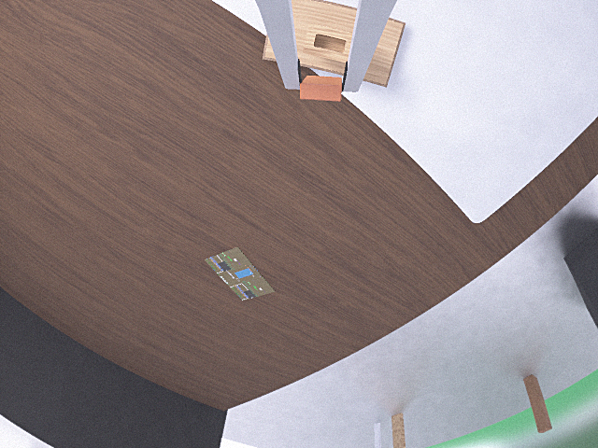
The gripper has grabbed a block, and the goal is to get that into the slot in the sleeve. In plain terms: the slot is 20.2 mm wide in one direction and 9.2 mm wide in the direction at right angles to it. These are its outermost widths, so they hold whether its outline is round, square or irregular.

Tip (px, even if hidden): (324, 82)
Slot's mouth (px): (329, 43)
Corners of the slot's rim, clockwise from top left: (316, 33), (346, 40), (343, 53), (313, 46)
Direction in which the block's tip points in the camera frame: [0.13, -0.57, 0.81]
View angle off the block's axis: 9 degrees
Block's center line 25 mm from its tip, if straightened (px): (323, 92)
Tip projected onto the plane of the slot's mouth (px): (324, 71)
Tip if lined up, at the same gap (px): (331, 48)

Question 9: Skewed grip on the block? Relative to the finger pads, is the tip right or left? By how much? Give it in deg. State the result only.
Right, 3 degrees

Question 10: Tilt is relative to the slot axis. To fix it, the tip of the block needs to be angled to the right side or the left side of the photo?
It needs to be angled to the left side.

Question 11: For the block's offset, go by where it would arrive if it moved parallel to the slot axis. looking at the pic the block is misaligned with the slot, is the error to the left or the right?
to the left

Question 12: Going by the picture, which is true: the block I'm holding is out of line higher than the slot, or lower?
lower

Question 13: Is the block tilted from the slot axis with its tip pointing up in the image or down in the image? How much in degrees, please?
Down, 2 degrees

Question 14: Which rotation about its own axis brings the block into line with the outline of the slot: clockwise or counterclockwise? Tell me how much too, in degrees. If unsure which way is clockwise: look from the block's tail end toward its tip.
Clockwise, 11 degrees
